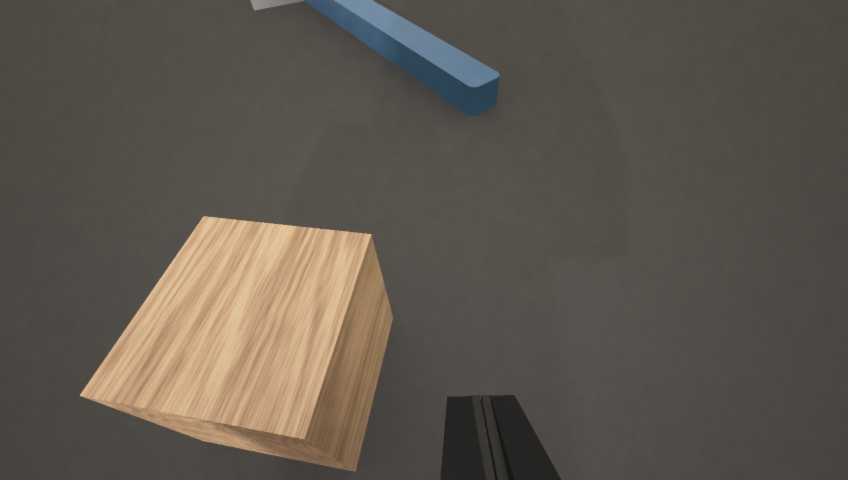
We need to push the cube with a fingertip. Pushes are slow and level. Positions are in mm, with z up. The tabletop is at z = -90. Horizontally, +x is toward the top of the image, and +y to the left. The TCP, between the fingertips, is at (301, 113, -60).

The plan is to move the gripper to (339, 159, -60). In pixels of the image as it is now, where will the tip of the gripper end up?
(335, 287)

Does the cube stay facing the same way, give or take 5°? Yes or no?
No

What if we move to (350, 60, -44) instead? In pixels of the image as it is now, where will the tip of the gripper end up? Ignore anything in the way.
(638, 222)

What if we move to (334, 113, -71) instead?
(469, 313)

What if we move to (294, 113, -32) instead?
(492, 404)

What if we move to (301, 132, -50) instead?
(406, 393)

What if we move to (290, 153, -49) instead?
(318, 442)
